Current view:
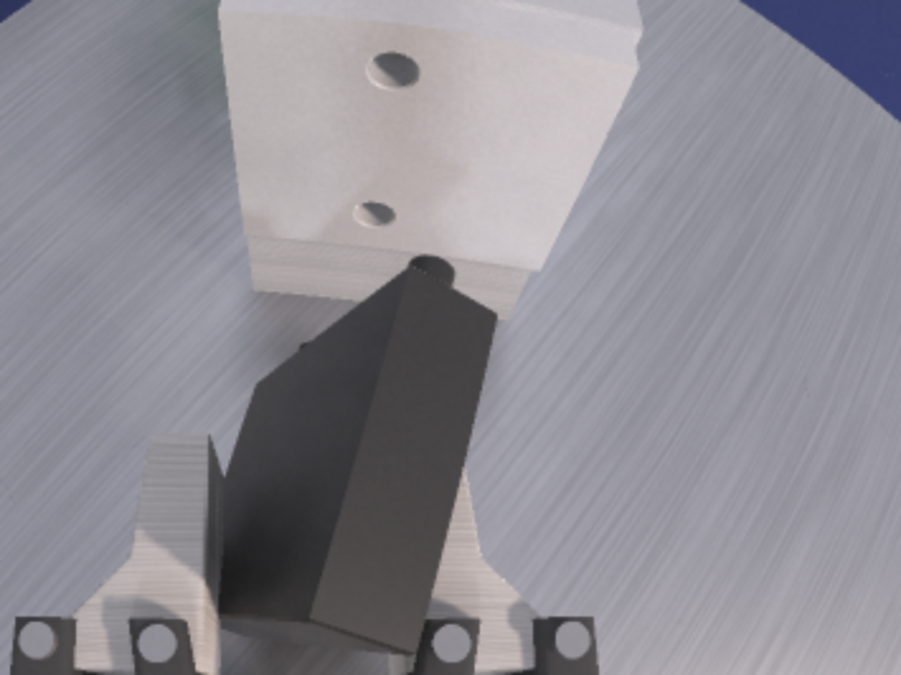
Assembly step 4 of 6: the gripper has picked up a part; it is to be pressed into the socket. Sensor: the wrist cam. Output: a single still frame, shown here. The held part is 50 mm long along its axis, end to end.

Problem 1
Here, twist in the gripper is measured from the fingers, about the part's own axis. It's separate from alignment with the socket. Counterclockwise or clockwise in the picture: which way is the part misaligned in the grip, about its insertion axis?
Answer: clockwise

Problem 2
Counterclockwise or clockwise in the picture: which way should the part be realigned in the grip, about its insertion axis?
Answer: counterclockwise

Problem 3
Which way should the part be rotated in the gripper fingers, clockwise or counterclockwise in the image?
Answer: Counterclockwise

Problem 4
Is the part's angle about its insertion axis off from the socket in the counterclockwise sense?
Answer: No.

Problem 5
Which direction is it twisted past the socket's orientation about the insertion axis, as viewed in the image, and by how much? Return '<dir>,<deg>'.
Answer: clockwise,24

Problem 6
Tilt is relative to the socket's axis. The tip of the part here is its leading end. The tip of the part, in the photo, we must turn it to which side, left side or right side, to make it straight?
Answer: left

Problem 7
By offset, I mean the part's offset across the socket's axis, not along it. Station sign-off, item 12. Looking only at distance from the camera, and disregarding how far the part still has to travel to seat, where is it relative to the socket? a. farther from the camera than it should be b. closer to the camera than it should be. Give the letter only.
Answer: a

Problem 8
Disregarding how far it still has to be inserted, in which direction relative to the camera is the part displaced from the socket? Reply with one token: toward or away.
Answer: away
